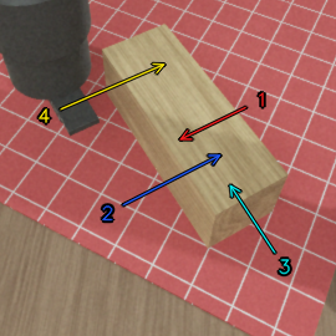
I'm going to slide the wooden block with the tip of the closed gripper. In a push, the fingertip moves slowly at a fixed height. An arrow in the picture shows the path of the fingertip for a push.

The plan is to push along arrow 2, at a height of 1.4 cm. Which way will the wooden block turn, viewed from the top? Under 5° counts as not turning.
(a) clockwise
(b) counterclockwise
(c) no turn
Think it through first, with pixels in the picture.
The push goes from (123, 205) to (219, 155).
In the picture, it goes mostly right.
The center of mass is at (184, 128). Projected to the push's height, it's at (184, 138).
The push's line passes below the center of mass.
Pushing right, below the center of mass, turns it counterclockwise.
Answer: b
